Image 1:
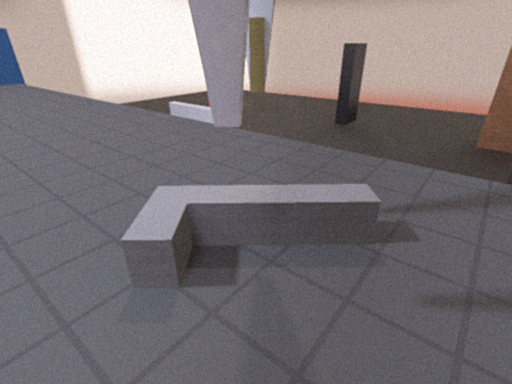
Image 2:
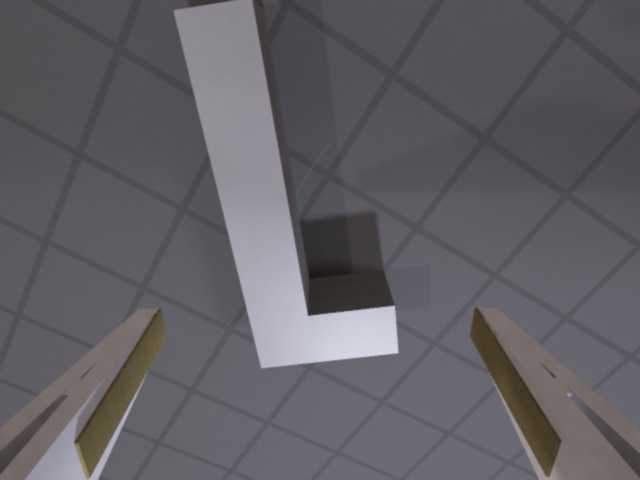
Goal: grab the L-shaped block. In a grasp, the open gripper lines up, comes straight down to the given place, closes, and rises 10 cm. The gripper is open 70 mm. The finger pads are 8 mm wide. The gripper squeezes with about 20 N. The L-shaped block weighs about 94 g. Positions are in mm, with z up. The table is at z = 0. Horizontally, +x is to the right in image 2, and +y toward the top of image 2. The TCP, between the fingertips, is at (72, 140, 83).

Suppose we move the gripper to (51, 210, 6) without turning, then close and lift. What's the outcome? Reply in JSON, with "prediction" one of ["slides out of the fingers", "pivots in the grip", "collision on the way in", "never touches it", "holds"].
{"prediction": "holds"}

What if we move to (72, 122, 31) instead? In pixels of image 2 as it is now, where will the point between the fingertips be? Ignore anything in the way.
(318, 280)

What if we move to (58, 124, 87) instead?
(259, 389)

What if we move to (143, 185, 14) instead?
(528, 91)

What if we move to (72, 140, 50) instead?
(318, 259)
